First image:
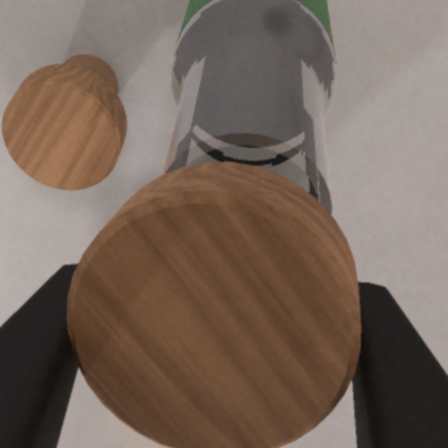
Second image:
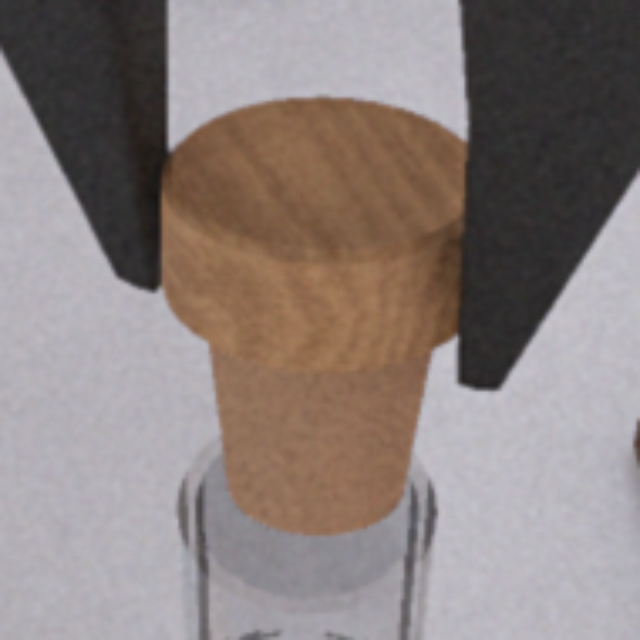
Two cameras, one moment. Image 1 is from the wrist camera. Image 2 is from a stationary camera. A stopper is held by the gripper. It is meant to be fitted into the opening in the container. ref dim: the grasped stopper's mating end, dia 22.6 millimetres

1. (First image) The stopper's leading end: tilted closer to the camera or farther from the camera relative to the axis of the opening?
farther
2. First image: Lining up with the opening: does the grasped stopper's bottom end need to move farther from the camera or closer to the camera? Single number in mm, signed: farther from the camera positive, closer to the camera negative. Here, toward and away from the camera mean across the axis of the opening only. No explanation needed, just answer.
+0.5
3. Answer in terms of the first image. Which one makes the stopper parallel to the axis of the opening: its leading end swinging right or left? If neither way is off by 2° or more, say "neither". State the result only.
left
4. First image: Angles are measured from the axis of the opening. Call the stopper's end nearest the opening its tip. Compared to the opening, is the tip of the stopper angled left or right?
Right.
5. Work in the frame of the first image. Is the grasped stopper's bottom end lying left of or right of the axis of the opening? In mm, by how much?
right, 0.7 mm
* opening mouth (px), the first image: [243, 214]
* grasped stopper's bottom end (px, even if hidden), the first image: [247, 227]
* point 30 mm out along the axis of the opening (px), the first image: [233, 344]
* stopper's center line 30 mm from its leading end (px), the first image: [218, 311]
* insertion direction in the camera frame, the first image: [0.06, -0.64, 0.77]
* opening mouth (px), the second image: [307, 507]
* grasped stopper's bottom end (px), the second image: [315, 481]
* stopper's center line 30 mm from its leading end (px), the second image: [324, 232]
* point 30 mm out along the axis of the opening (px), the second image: [312, 315]
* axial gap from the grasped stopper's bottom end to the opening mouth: 4.2 mm
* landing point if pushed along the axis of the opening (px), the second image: [315, 506]
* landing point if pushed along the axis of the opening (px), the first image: [248, 212]
